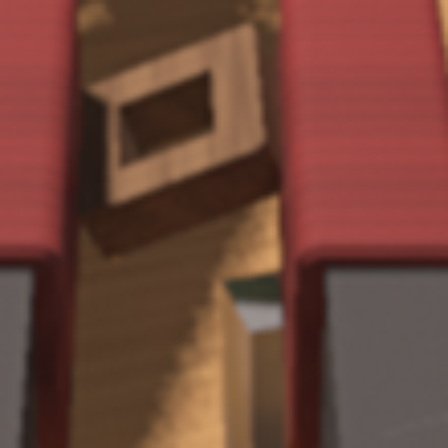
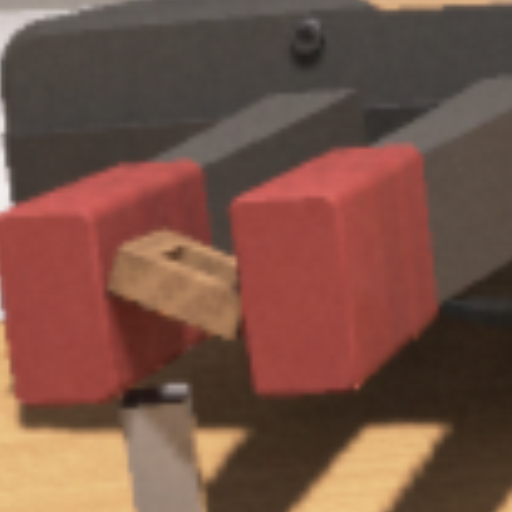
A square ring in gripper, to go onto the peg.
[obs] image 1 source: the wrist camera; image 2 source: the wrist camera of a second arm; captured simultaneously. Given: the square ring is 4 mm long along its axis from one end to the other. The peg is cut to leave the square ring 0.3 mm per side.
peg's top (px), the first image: x=280, y=296
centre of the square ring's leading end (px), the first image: x=193, y=165
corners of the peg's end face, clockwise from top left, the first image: x=220, y=280, x=309, y=263, x=341, y=313, x=249, y=331
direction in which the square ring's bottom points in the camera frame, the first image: [0.43, 0.73, 0.53]
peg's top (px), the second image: x=154, y=396
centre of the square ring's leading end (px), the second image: x=190, y=305
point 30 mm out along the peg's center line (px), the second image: x=112, y=98
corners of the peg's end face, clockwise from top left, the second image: x=124, y=389, x=188, y=382, x=185, y=402, x=119, y=409
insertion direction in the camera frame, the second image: [0.09, 0.94, 0.32]
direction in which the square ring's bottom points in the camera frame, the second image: [-0.34, 0.90, 0.27]
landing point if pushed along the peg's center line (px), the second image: x=203, y=399
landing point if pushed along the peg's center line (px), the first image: x=196, y=285
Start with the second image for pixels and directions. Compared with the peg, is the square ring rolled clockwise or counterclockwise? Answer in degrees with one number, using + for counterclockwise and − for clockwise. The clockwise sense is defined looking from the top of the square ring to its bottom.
-17.1
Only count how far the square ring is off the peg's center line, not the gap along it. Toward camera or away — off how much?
3.5 mm toward the camera.
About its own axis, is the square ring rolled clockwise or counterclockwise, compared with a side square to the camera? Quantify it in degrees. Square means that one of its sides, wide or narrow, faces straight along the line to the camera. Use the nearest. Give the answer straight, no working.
clockwise, 14.5 degrees
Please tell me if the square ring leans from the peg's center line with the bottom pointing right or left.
left
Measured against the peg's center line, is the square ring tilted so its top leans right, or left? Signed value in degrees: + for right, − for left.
24.9
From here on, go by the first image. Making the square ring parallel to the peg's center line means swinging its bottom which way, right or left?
left
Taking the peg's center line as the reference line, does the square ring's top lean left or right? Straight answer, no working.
left
